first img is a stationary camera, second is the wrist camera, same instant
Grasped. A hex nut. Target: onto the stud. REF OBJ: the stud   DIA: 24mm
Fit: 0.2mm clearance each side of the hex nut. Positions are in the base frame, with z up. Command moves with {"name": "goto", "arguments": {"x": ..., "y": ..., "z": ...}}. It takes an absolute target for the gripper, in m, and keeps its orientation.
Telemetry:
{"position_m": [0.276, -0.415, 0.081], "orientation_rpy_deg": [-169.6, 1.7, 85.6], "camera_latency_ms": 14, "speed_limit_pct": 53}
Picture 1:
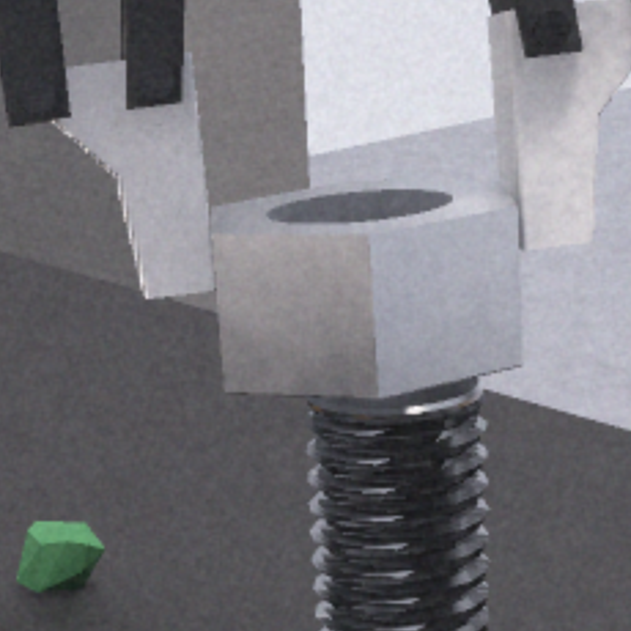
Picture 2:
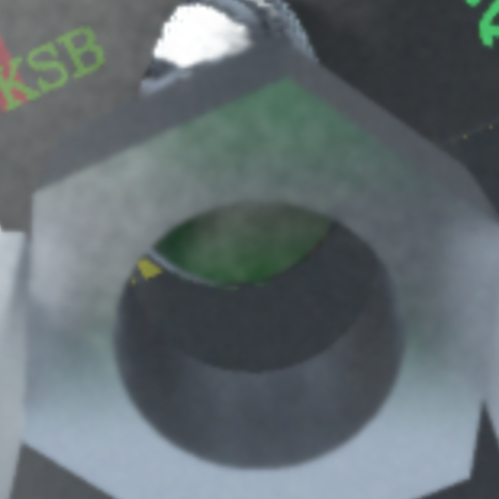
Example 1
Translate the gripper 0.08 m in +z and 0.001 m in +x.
{"name": "goto", "arguments": {"x": 0.277, "y": -0.415, "z": 0.161}}
